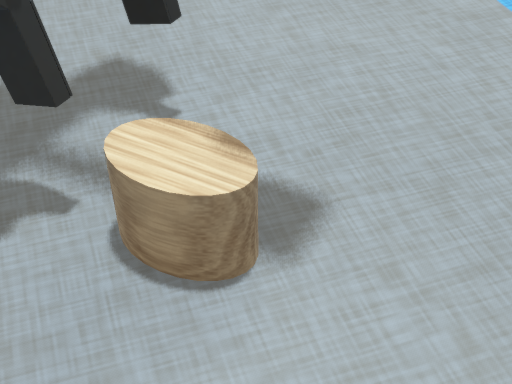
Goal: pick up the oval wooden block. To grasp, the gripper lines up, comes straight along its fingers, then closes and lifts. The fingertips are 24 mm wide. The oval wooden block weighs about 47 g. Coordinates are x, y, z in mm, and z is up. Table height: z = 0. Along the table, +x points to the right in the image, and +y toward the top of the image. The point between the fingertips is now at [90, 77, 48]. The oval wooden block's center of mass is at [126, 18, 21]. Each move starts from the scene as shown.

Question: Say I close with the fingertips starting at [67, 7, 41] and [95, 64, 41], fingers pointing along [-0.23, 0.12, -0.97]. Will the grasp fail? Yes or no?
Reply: Yes

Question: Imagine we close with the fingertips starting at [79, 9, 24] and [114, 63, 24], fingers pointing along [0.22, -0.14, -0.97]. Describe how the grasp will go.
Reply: It slips out as the fingers close.

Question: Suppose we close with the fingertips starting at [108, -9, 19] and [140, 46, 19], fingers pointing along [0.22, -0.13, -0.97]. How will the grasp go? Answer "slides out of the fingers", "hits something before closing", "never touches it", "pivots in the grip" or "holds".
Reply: holds

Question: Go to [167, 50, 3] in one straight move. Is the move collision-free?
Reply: No

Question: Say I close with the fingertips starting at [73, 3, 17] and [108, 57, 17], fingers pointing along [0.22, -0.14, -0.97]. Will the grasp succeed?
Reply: No.

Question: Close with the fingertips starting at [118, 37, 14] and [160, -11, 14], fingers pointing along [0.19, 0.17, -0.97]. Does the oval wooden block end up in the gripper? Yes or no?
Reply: No

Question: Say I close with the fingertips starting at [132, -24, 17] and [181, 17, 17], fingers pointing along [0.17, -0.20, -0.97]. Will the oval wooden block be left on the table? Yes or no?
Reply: Yes

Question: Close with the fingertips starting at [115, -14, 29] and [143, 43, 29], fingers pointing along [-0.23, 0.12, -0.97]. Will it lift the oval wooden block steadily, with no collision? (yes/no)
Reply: yes

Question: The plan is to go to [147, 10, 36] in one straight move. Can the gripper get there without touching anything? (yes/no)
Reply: no

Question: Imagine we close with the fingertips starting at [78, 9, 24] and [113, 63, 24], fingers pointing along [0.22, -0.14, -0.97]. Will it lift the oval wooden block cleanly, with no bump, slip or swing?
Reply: No

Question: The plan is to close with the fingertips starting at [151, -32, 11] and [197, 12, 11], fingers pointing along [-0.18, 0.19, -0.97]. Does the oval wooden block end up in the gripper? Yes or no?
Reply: No

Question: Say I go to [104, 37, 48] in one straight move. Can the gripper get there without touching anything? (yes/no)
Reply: yes
